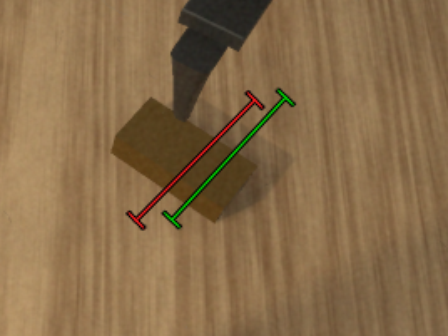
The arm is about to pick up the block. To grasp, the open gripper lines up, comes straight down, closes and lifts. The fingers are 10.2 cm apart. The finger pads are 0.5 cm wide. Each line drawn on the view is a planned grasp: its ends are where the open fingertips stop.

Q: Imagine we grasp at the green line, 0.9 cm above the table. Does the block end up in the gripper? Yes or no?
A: Yes
